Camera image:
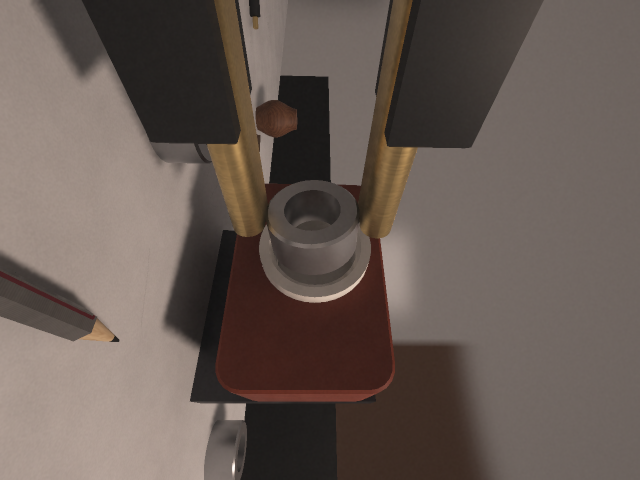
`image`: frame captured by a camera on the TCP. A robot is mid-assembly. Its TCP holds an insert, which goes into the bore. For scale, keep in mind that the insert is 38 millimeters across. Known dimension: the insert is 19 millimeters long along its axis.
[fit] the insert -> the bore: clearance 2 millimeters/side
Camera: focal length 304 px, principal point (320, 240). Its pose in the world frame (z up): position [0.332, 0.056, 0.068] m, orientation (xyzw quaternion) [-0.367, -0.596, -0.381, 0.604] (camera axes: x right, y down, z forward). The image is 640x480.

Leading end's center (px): (314, 239)
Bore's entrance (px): (315, 244)
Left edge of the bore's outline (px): (273, 243)
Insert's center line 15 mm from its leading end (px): (312, 216)
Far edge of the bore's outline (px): (315, 210)
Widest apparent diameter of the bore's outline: 84 px
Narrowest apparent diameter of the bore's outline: 72 px
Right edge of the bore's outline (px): (357, 244)
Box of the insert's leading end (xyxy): [272, 209, 356, 274]
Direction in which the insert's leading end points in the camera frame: [0.03, 0.63, 0.78]
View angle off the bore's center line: 30°
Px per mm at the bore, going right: 2.0
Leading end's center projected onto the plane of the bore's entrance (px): (314, 254)

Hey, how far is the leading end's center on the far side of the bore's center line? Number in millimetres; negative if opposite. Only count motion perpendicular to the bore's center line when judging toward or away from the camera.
-6

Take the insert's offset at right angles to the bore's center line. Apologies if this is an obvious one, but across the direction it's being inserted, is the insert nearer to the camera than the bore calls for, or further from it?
nearer

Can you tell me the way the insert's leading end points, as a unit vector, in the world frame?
[0.22, 0.97, 0.05]

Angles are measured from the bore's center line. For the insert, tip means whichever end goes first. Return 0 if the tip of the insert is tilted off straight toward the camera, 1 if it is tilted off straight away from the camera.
0

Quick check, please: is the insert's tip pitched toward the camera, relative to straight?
Yes

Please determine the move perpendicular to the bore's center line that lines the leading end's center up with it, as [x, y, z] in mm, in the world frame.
[-5.7, 0.5, 0.5]

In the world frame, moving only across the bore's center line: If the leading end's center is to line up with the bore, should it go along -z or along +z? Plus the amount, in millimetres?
+z, 1 mm

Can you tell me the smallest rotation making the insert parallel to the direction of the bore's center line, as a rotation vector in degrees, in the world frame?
[-3, 0, 8]

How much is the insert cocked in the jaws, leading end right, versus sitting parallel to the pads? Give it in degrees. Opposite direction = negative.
3

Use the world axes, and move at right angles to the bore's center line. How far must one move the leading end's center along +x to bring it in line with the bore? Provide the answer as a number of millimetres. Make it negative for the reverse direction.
-6

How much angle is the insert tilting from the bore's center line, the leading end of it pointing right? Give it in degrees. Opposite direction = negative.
3

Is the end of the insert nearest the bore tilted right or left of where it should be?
right
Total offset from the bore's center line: 6 mm
